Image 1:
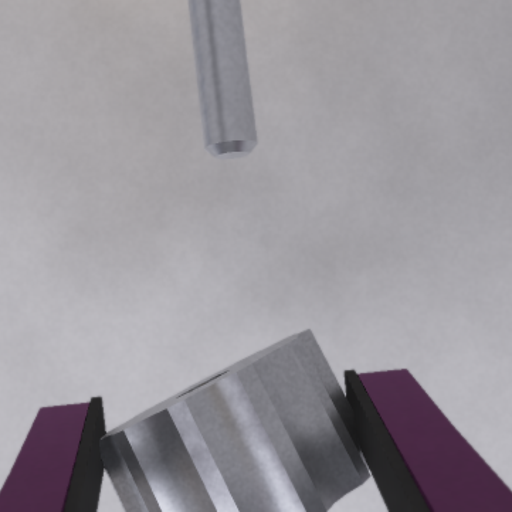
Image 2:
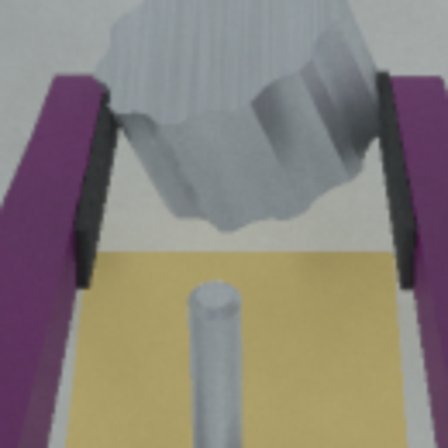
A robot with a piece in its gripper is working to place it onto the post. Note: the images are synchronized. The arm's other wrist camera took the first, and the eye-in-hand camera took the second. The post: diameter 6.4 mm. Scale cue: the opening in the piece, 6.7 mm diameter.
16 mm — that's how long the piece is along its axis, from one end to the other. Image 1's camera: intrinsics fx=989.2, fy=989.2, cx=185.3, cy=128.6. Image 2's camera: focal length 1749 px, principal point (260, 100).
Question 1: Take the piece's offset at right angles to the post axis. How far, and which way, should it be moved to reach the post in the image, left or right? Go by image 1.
6.3 mm right
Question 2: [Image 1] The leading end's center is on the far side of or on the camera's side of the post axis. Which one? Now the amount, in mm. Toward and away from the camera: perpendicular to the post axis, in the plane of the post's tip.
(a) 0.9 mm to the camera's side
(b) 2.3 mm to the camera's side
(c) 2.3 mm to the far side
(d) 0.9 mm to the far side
a
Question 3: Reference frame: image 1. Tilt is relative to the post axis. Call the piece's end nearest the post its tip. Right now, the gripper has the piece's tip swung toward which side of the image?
Left
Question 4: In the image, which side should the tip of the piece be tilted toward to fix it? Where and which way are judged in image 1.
Right
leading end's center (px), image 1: (202, 384)
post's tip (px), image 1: (232, 155)
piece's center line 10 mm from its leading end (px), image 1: (244, 468)
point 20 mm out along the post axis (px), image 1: (252, 327)
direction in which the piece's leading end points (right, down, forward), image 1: [-0.45, -0.87, 0.19]
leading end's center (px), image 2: (269, 137)
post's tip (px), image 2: (214, 294)
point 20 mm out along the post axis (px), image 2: (212, 170)
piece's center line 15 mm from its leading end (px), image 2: (218, 35)
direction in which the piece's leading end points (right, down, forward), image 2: [0.35, 0.71, 0.60]
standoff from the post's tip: 25.6 mm
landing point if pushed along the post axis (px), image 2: (268, 299)
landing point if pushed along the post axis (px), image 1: (178, 159)
